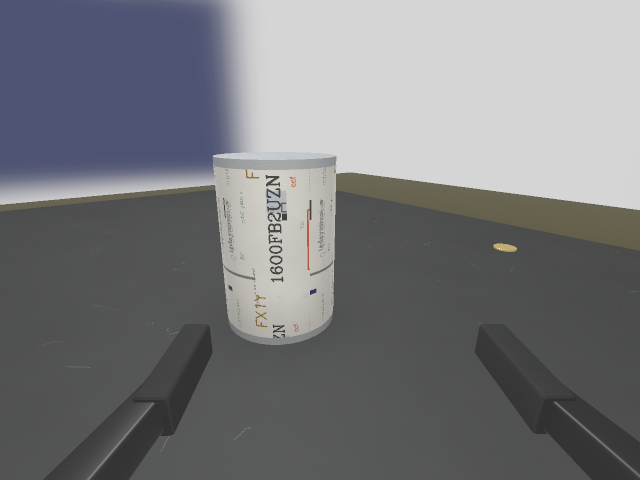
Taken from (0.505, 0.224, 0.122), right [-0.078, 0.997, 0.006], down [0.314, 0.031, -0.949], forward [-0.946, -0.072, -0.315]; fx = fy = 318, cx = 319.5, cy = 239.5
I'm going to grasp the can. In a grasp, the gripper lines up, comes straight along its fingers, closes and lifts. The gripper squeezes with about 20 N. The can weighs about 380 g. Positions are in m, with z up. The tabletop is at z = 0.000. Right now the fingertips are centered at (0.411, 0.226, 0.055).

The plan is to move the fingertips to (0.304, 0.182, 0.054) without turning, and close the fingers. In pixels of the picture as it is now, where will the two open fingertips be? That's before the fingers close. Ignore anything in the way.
(212, 239) and (348, 240)

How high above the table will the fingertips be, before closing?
0.054 m

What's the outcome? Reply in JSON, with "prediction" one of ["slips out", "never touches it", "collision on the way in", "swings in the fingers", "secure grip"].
{"prediction": "secure grip"}
